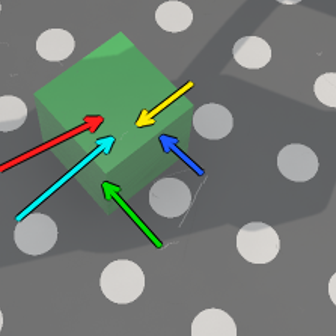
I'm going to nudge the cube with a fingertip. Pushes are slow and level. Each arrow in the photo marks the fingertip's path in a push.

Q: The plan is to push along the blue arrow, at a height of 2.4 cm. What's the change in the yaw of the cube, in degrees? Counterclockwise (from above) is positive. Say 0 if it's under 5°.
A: 18
